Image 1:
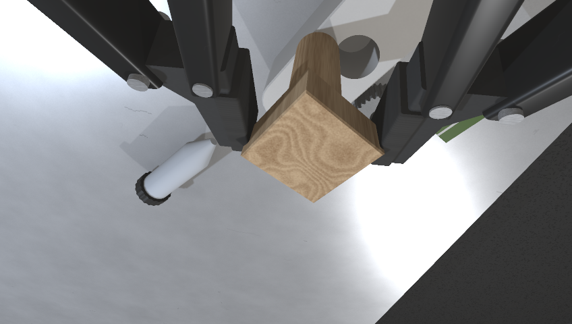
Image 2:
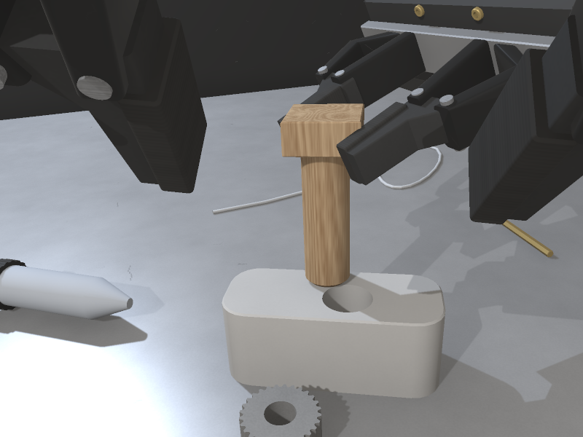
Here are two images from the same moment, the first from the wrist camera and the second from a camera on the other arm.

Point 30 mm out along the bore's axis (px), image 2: (347, 234)

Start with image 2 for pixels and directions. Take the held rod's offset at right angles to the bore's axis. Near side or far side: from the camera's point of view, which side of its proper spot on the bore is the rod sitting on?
Far side

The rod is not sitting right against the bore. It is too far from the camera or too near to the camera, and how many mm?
Too far from the camera, by 16.2 mm.
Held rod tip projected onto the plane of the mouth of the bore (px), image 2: (327, 278)
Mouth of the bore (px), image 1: (356, 58)
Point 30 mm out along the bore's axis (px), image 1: (361, 89)
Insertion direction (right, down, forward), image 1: [0.10, -0.66, 0.74]
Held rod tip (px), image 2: (327, 277)
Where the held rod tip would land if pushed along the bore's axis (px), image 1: (317, 52)
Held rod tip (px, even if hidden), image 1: (317, 52)
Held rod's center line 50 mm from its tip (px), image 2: (325, 172)
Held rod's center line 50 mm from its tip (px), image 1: (313, 109)
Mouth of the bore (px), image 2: (347, 298)

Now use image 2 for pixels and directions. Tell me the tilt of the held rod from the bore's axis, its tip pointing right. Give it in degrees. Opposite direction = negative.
0
